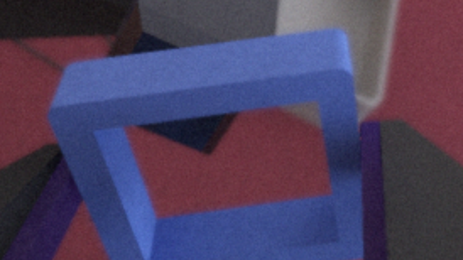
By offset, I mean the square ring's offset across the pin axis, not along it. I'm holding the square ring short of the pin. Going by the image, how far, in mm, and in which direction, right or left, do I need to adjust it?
7.8 mm, left

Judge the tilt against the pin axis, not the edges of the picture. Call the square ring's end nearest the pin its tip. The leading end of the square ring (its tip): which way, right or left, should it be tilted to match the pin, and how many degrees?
Right, 4°

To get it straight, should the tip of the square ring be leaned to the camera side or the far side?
Lean it 2° to the far side.

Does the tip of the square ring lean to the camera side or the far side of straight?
It leans to the camera side, by 2°.

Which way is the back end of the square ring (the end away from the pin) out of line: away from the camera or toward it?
Away from the camera
